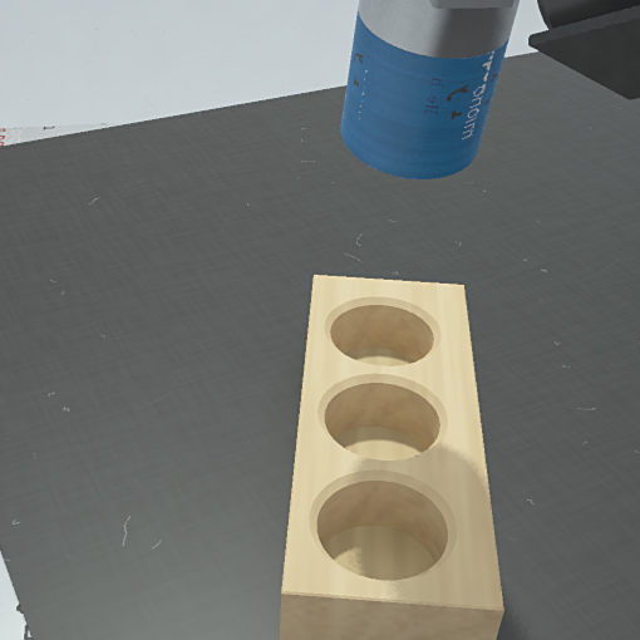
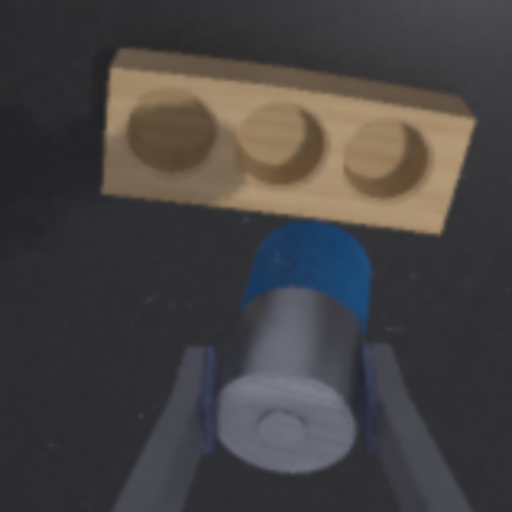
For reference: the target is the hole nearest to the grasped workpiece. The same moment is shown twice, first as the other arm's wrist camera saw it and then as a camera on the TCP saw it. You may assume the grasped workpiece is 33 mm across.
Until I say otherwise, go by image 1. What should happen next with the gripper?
Swing the grasped workpiece's tail end 4 degrees left and 10 degrees away from the camera, pivoting on its tip. Shift the grasped workpiece 1.8 mm right and 5.3 mm toward the camera. Then push it straight in.

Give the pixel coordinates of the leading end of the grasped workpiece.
(409,136)

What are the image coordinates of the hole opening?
(382,414)

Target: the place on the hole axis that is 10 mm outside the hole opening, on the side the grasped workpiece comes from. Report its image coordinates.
(386,388)

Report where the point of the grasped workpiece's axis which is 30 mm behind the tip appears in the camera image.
(434,19)

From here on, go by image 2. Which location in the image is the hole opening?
(280,148)

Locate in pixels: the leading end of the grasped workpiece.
(312,269)

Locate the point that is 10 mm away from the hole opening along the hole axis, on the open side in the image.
(281,159)

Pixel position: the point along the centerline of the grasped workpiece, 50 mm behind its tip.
(289,392)

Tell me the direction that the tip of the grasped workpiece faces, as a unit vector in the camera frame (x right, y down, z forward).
[0.13, -0.63, 0.77]

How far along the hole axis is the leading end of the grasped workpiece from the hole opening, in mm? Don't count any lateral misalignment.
83.7 mm

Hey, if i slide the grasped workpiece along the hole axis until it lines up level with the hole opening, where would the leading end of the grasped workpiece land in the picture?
(294,146)

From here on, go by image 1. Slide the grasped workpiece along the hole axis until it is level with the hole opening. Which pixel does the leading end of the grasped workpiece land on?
(378,402)
